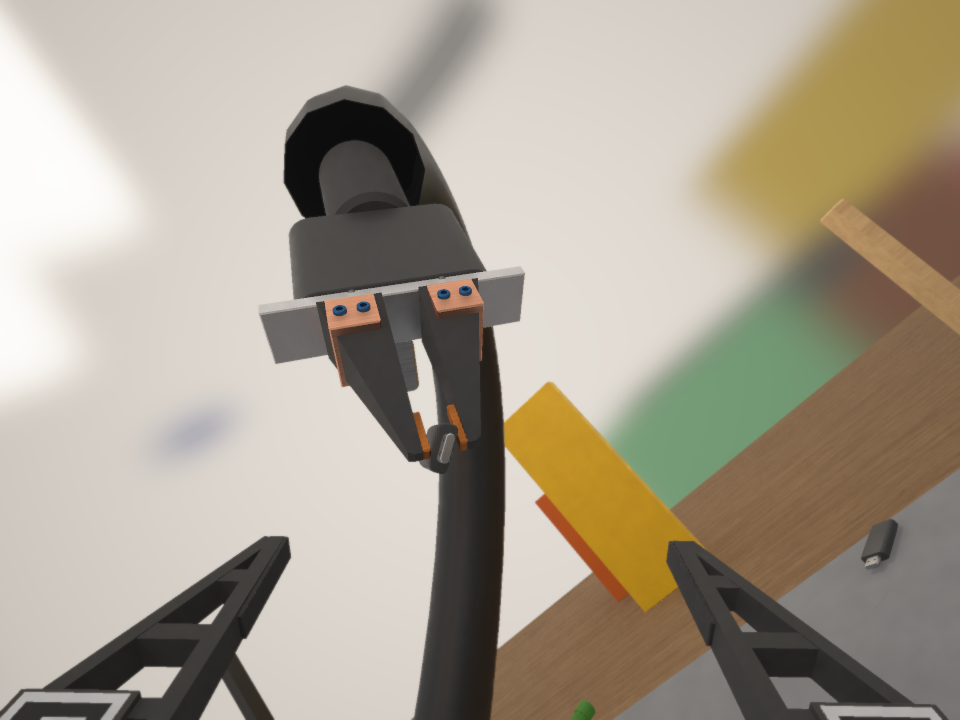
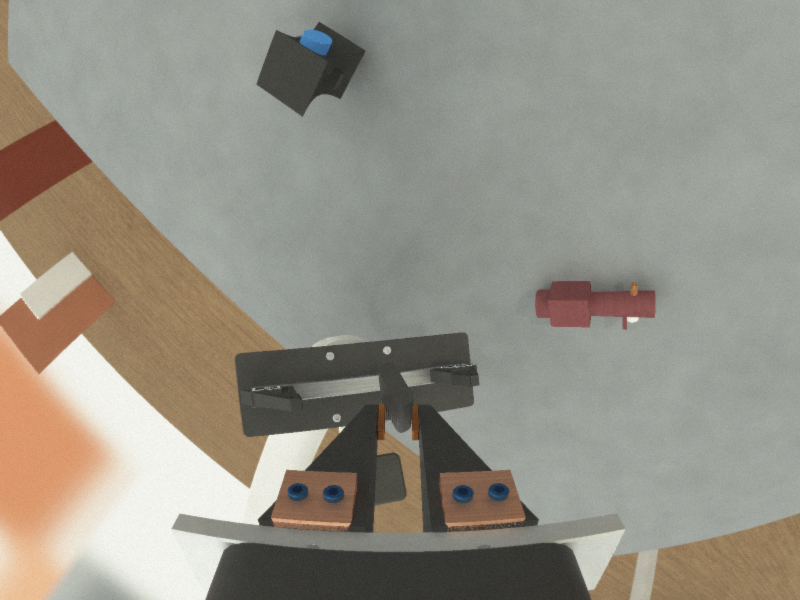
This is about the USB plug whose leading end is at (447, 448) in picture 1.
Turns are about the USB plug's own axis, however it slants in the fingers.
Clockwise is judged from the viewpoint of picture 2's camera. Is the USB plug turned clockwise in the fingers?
no
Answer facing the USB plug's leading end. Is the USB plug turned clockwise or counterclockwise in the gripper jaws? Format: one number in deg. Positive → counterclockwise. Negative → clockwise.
-28
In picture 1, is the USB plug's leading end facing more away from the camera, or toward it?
toward
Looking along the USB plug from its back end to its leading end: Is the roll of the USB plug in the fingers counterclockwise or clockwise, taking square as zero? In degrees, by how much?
28° counterclockwise
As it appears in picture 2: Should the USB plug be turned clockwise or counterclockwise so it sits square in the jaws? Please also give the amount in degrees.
28° clockwise
